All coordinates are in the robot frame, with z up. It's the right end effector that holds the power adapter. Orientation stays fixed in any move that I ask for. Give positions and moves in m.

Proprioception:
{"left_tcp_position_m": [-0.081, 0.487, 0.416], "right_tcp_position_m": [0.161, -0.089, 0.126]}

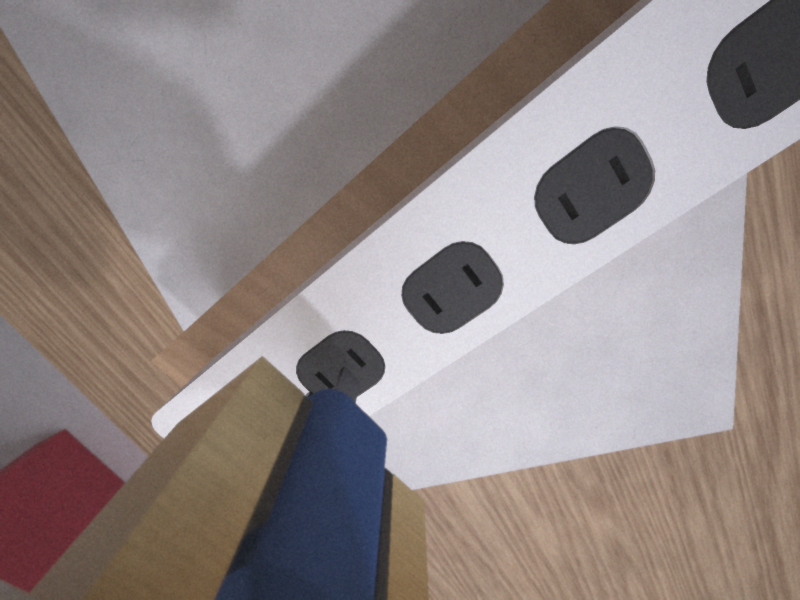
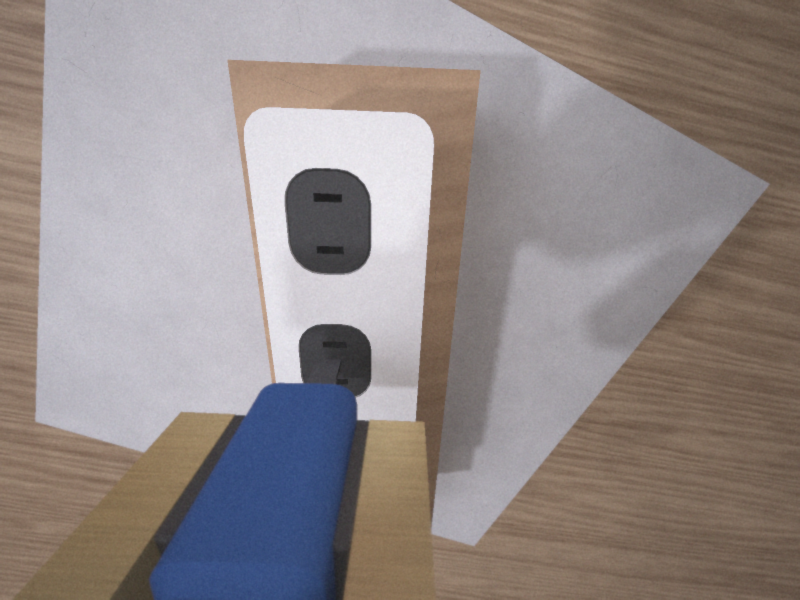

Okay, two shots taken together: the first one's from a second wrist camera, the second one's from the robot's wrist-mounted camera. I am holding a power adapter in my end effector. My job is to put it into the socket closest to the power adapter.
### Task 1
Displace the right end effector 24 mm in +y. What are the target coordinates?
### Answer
[0.161, -0.065, 0.126]
